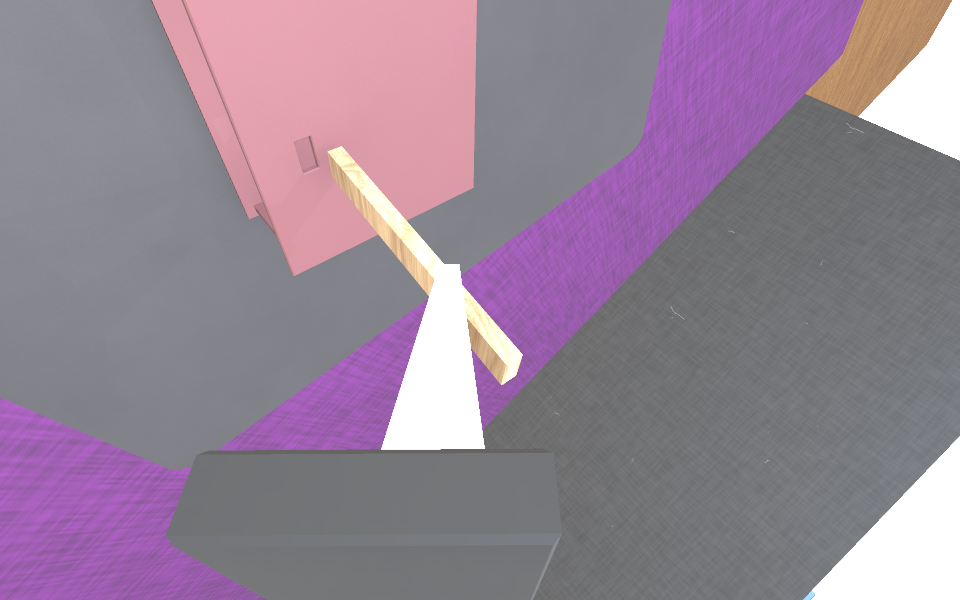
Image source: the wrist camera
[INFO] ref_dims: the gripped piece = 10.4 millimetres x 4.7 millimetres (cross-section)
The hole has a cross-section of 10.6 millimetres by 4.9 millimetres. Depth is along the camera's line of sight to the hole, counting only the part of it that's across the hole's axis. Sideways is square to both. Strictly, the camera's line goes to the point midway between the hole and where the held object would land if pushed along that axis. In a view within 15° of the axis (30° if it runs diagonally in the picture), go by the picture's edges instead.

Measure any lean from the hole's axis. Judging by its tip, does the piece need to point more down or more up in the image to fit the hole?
down
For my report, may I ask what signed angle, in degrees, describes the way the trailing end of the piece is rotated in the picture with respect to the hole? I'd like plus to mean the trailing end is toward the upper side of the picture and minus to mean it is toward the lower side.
-5°
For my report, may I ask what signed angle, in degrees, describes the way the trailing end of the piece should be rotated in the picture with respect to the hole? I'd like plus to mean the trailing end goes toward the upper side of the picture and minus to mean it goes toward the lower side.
+5°
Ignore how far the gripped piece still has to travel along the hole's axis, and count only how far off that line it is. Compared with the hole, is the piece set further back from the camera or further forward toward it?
Further back
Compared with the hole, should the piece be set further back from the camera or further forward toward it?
Further forward
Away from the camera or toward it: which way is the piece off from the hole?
away
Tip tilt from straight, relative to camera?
4° toward the camera.
